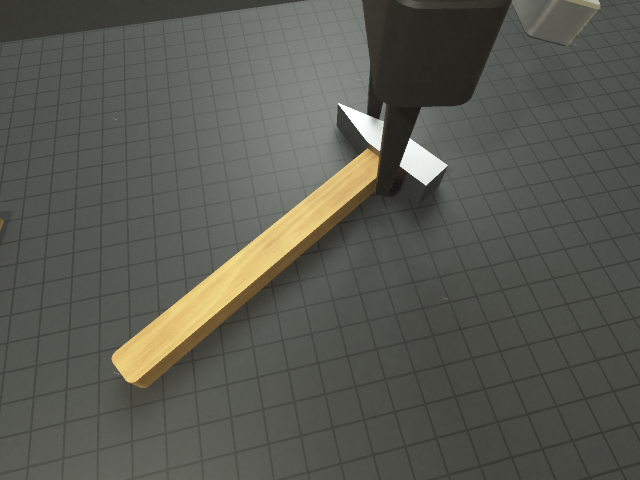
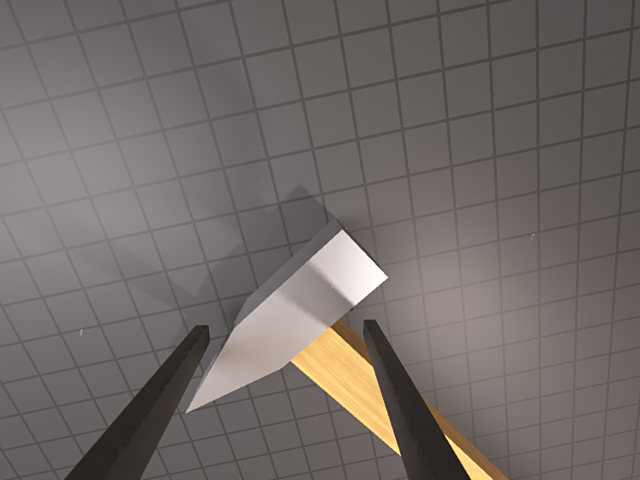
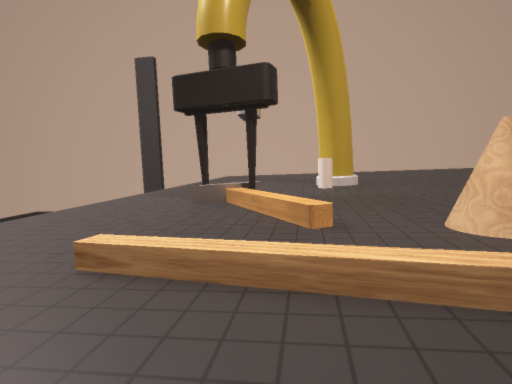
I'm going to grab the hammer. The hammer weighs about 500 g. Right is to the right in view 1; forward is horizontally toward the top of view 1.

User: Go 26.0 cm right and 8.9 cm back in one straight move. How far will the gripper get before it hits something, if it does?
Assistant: About 21.6 cm
